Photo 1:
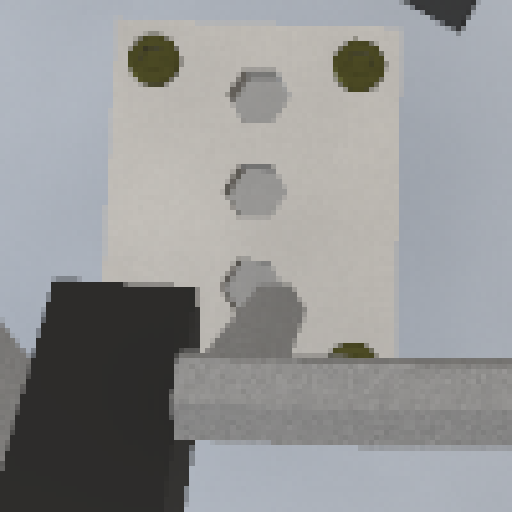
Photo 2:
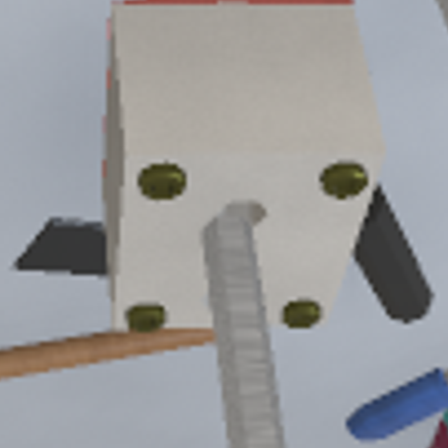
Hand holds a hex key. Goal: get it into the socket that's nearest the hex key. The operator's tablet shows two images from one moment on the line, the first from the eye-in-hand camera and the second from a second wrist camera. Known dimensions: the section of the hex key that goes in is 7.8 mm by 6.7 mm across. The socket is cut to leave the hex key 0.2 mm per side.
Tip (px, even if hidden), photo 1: (275, 309)
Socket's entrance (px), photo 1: (252, 287)
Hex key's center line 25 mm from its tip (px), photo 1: (262, 331)
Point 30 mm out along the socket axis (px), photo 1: (234, 282)
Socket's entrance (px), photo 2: (242, 214)
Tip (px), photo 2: (226, 227)
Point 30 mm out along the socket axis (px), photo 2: (264, 392)
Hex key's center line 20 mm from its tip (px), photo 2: (242, 338)
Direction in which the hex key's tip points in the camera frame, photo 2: [0.00, -0.87, 0.50]
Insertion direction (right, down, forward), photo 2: [-0.01, -0.91, 0.41]
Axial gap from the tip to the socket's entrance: 4.1 mm
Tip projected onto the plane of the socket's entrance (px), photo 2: (223, 204)
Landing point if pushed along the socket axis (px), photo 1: (276, 309)

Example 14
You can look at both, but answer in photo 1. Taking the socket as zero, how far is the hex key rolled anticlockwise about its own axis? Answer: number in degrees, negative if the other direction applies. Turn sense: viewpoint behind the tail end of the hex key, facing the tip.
0

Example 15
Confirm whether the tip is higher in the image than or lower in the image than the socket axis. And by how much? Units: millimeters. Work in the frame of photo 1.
2.8 mm lower

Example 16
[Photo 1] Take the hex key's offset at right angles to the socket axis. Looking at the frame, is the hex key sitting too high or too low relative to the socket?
Too low

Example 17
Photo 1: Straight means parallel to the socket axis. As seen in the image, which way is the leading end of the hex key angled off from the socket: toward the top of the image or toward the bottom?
top

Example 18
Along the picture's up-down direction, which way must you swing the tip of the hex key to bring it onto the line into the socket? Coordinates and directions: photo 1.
Downward
